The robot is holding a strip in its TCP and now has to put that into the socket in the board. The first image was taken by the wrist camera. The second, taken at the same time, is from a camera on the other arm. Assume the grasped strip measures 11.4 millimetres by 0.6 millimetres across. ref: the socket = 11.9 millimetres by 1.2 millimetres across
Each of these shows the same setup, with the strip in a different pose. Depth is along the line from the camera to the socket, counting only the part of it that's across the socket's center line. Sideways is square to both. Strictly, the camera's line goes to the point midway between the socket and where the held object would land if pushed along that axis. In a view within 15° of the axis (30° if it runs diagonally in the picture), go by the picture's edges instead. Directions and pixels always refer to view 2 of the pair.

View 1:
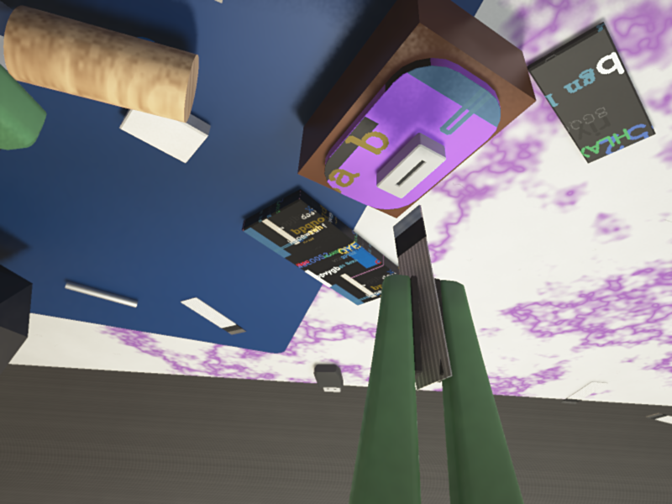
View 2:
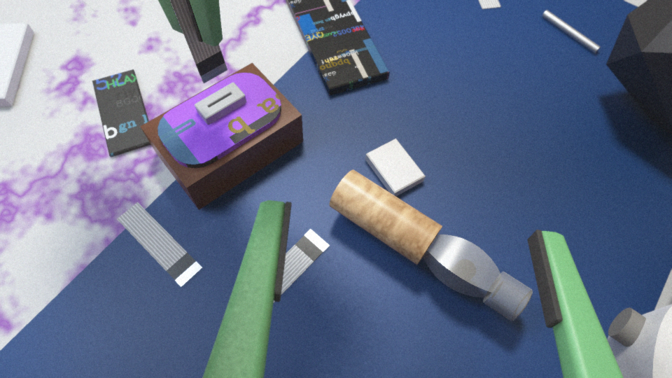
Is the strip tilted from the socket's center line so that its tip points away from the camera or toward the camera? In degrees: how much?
Toward, 7°
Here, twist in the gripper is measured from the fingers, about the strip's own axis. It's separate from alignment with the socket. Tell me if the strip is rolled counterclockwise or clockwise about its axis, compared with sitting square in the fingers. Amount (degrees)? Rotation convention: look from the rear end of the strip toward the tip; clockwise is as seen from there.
Clockwise, 24°
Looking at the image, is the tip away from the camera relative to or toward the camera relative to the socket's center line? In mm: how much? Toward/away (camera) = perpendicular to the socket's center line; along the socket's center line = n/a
Toward, 1.3 mm
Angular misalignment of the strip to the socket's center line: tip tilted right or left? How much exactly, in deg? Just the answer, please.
Right, 3°
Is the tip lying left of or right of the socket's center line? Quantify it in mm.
Right, 1.0 mm
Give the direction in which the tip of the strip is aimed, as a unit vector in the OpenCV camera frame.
[0.06, 0.54, 0.84]
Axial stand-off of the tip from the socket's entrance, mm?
16.0 mm

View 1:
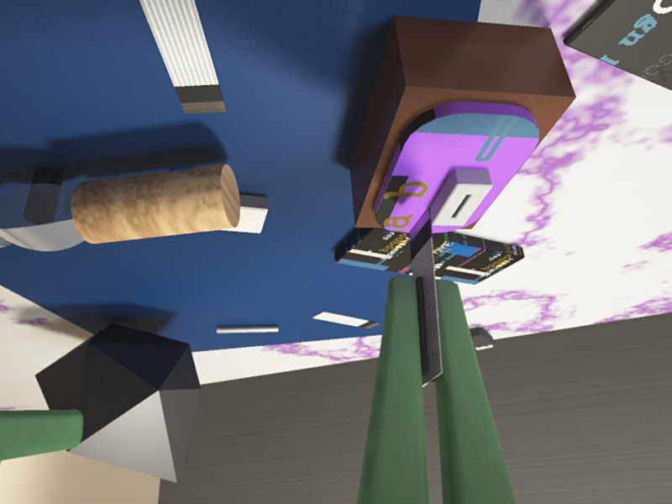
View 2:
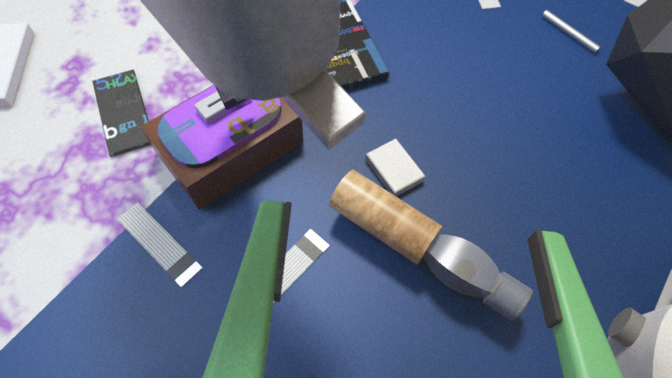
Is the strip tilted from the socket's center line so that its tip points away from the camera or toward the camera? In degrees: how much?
Away, 10°
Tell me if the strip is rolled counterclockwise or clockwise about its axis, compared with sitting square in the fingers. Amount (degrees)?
Clockwise, 10°
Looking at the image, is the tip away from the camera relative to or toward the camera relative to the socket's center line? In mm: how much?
Toward, 8.5 mm
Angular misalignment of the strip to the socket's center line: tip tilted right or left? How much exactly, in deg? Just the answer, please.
Right, 4°
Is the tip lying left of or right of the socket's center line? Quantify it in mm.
Right, 7.4 mm
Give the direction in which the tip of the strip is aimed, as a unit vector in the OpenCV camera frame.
[0.00, 0.28, 0.96]
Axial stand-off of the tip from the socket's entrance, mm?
1.8 mm

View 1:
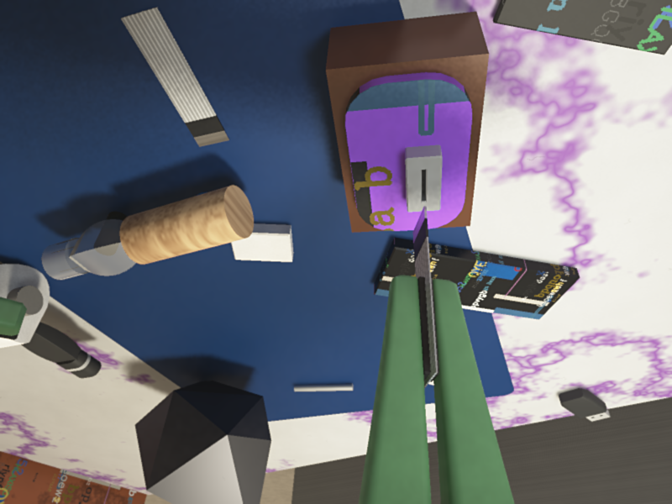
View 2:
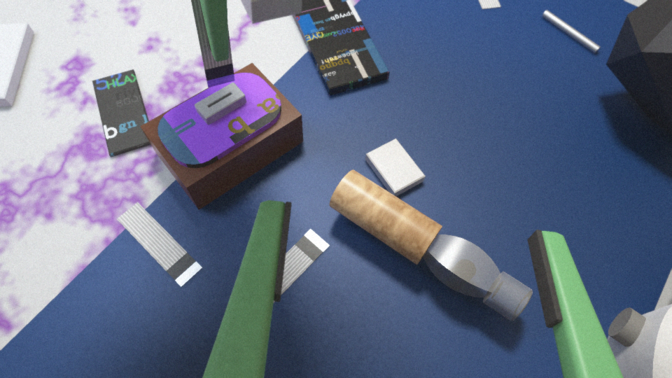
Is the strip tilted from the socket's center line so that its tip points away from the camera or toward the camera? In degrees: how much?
Toward, 1°
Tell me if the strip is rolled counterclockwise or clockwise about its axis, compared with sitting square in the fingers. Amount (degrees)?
0°
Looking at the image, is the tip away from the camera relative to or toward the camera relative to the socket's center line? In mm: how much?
Toward, 1.0 mm
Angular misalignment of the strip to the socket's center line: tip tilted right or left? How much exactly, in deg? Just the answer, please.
Left, 5°
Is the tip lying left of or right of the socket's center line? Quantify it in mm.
Right, 2.5 mm
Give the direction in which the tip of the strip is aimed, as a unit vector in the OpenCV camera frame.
[-0.09, 0.49, 0.87]
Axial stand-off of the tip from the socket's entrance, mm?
10.7 mm

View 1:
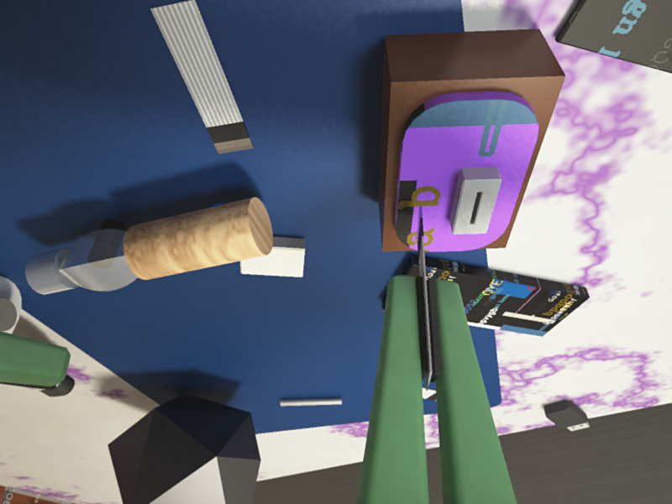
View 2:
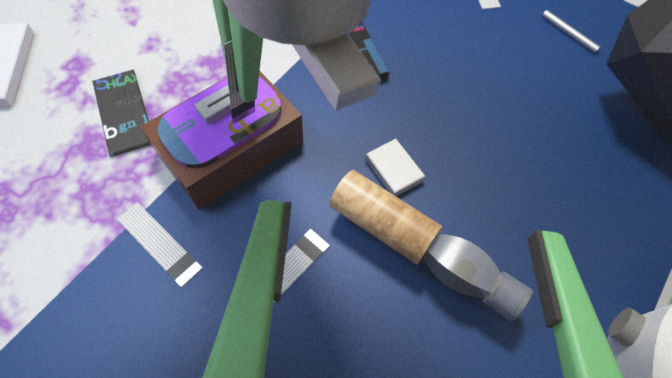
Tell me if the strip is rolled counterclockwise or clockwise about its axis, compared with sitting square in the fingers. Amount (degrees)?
Counterclockwise, 11°
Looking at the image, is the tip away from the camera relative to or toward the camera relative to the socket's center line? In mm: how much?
Toward, 12.9 mm
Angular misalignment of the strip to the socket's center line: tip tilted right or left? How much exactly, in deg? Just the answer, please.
Left, 6°
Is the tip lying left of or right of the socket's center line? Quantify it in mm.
Right, 7.8 mm
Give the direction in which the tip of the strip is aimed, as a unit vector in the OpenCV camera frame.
[-0.12, 0.46, 0.88]
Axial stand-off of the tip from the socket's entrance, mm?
0.6 mm

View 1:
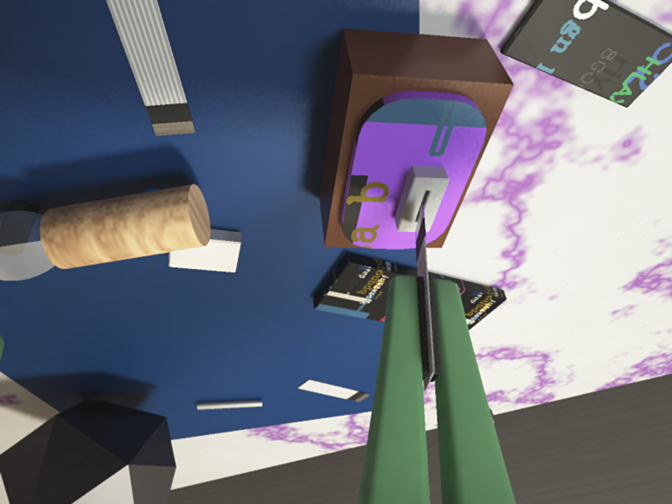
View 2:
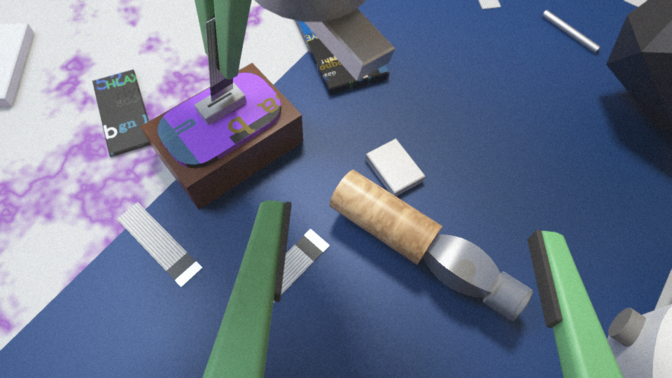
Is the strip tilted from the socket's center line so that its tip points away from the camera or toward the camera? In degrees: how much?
Away, 5°
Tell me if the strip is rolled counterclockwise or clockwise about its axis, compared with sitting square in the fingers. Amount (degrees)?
Counterclockwise, 6°
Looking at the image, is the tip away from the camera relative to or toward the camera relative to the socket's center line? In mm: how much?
Toward, 0.8 mm
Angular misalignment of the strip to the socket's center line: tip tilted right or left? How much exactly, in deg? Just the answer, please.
Left, 8°
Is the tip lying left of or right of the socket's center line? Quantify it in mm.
Right, 1.5 mm
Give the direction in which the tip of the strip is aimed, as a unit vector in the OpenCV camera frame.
[-0.18, 0.41, 0.89]
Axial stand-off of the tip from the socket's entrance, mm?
3.5 mm

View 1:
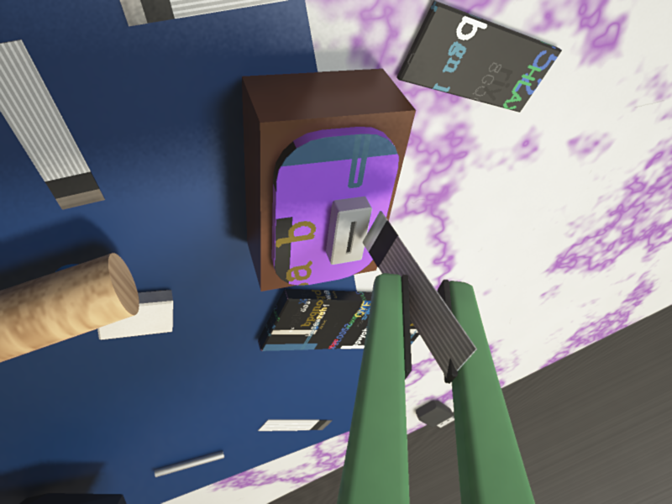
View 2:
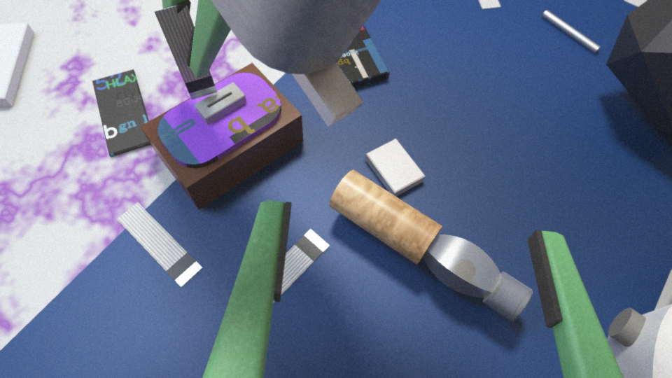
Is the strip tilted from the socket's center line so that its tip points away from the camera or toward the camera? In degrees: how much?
Toward, 4°
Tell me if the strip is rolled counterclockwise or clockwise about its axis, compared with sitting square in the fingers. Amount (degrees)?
Clockwise, 16°
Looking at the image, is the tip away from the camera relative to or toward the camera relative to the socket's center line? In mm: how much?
Away, 3.4 mm
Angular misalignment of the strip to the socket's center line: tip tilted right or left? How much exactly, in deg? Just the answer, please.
Right, 2°
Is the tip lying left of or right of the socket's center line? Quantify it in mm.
Left, 5.7 mm
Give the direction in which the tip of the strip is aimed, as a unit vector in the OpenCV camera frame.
[0.03, 0.51, 0.86]
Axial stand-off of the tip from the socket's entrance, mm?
1.1 mm
